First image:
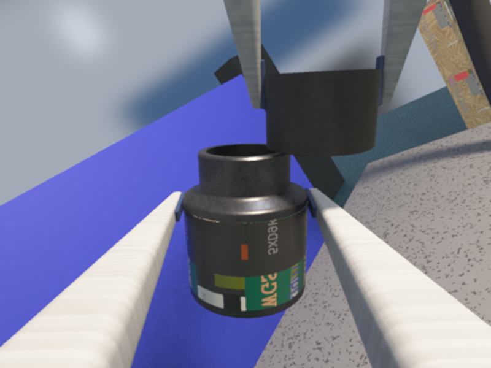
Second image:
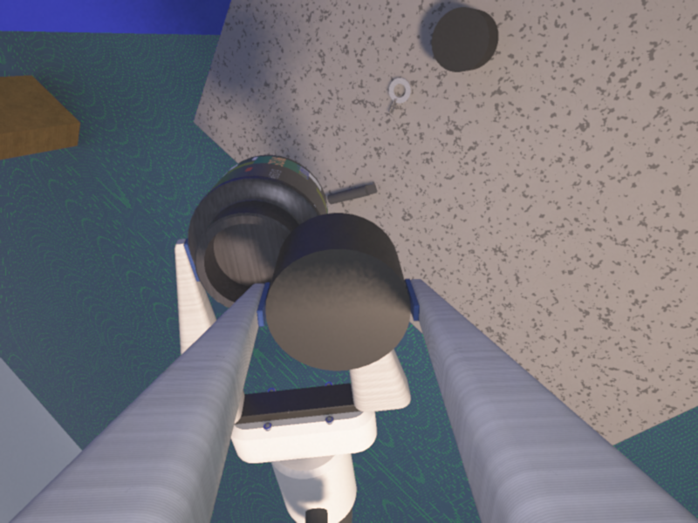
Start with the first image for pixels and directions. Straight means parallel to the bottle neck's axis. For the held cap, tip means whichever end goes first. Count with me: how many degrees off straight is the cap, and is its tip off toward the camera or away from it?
3 degrees, away from the camera.

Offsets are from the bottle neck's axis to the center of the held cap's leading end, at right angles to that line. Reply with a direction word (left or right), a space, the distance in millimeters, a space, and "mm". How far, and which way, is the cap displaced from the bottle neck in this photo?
right 34 mm

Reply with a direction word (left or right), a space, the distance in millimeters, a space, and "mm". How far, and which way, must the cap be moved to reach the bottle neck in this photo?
left 34 mm

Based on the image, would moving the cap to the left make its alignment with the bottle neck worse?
No
